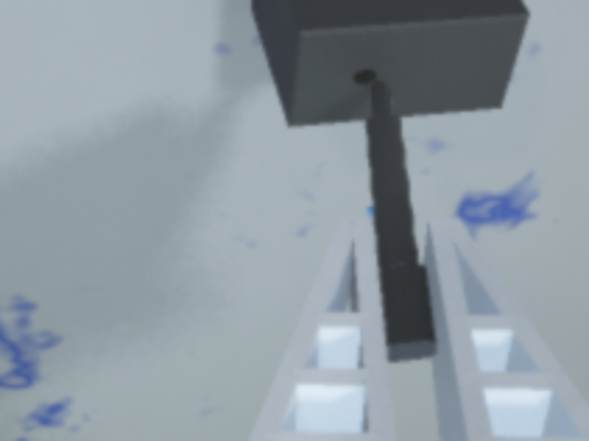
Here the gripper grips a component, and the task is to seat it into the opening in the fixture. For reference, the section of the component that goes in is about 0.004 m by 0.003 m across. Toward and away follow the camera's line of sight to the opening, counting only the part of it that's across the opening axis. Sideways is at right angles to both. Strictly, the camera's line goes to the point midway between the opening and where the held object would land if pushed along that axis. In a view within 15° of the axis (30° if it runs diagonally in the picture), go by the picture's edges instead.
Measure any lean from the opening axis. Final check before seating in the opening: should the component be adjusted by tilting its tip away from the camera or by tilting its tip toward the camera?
It should be adjusted by tilting its tip 14.0° toward the camera.
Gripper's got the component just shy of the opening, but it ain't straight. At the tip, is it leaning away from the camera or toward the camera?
Away
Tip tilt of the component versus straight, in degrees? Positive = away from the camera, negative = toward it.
+14.0°
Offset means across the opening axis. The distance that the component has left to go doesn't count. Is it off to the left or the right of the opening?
right
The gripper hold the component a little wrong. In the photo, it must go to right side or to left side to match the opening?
Left side
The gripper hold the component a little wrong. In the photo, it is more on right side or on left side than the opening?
Right side
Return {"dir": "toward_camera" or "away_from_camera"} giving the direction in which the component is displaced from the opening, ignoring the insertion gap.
{"dir": "away_from_camera"}
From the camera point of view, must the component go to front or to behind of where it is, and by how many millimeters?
To front, 2.4 mm
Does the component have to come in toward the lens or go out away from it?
in
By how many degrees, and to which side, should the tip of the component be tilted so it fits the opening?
8.4° to the left
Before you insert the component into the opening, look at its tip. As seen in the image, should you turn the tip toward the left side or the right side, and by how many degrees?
The left side, 8.4 degrees
